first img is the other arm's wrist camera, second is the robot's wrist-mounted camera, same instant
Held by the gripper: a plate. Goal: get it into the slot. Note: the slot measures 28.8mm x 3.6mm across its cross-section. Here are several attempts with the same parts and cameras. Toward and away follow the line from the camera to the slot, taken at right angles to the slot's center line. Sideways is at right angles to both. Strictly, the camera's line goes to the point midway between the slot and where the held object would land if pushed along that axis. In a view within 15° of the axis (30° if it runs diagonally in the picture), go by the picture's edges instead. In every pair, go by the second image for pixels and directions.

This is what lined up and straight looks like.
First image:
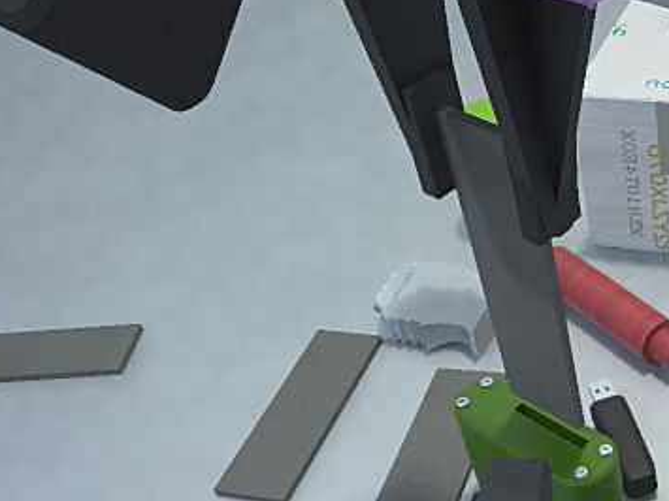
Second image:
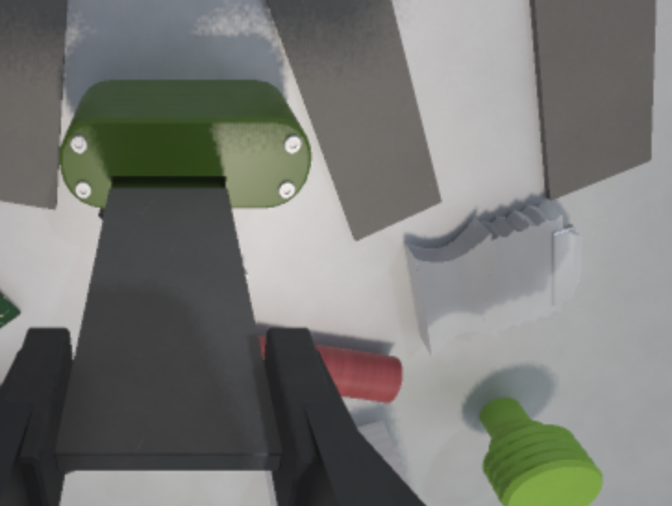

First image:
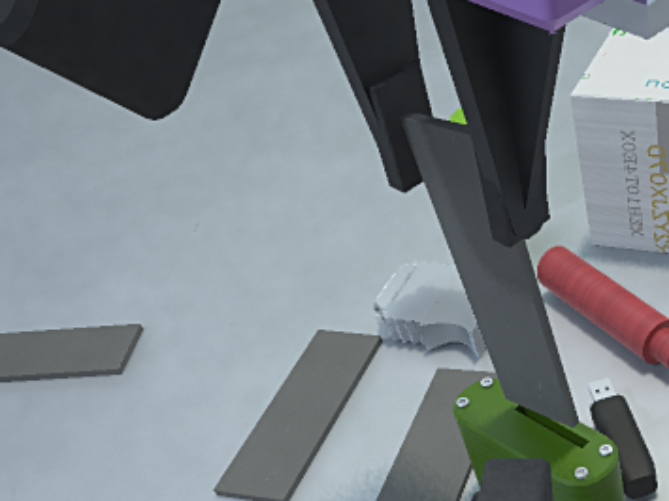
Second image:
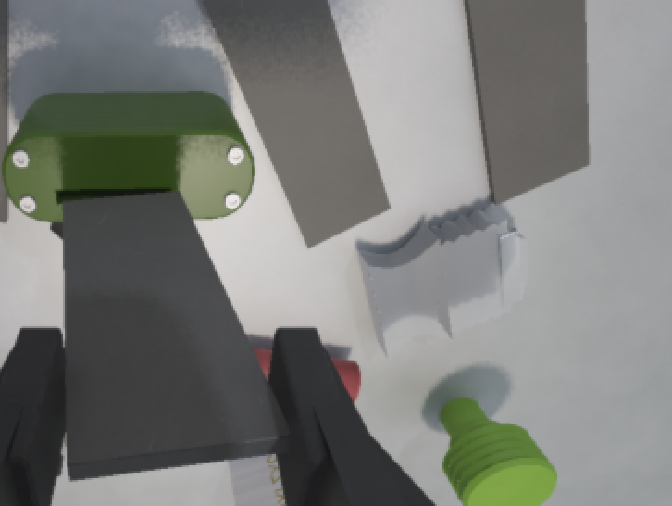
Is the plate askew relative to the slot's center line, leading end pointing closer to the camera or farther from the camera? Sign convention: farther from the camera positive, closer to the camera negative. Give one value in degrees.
2
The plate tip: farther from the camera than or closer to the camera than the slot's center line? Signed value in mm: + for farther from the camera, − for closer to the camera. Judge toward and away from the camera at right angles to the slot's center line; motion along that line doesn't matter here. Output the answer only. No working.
-1
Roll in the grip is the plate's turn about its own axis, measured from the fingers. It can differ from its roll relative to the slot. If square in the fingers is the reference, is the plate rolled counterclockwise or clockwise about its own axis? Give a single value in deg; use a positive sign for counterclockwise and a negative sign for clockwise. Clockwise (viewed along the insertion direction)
2
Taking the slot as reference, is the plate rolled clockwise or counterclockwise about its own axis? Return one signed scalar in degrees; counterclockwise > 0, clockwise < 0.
2
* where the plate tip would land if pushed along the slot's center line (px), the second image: (122, 193)
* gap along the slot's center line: 5 mm

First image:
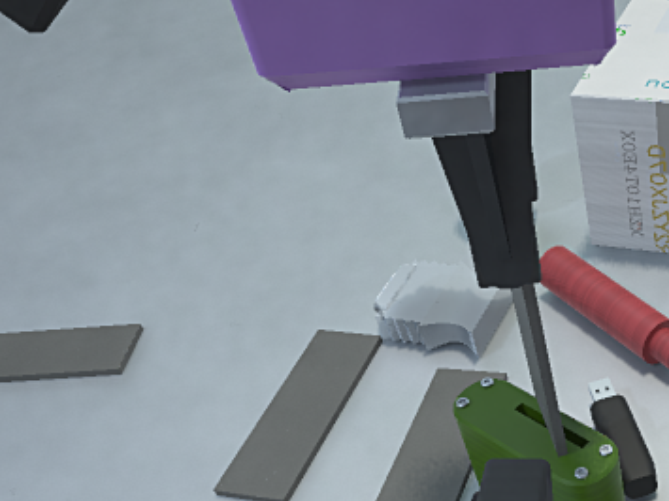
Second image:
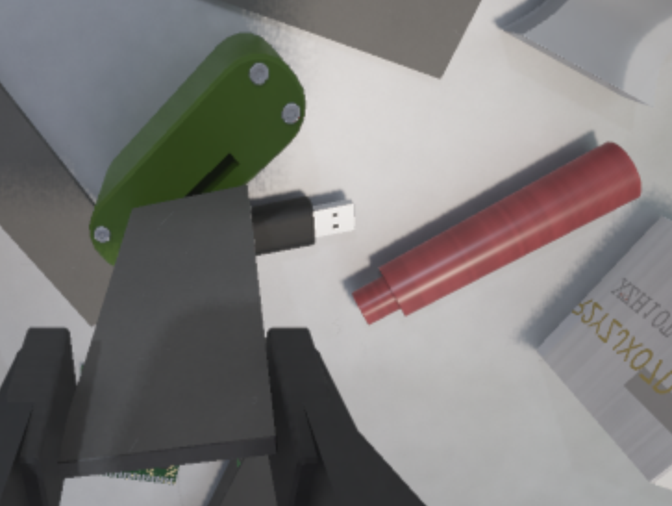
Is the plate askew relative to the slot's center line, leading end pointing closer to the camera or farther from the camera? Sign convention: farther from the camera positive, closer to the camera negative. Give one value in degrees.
-1
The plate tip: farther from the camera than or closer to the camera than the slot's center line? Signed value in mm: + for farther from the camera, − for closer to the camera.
0
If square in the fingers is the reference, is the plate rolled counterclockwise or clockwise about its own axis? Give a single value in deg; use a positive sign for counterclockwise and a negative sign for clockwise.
13
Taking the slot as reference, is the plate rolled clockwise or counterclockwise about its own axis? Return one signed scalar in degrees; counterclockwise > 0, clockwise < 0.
-32
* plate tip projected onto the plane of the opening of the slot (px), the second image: (190, 201)
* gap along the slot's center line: 1 mm

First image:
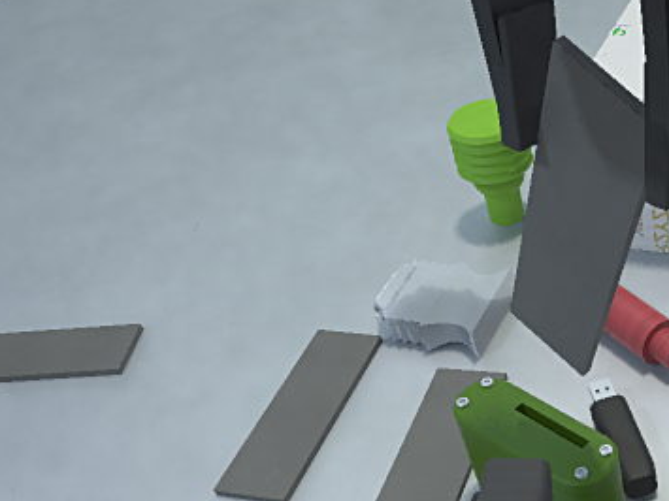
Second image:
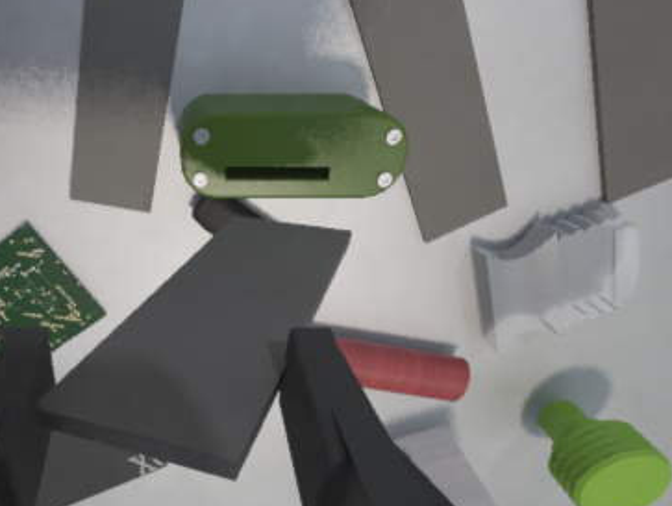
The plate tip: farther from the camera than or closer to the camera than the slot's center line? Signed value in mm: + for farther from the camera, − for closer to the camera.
4
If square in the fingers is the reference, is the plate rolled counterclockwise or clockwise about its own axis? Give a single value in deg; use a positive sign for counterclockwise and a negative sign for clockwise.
0
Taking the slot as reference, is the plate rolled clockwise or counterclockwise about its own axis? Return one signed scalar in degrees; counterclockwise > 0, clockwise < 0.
0
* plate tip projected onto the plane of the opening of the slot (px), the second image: (273, 194)
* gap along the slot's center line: 29 mm
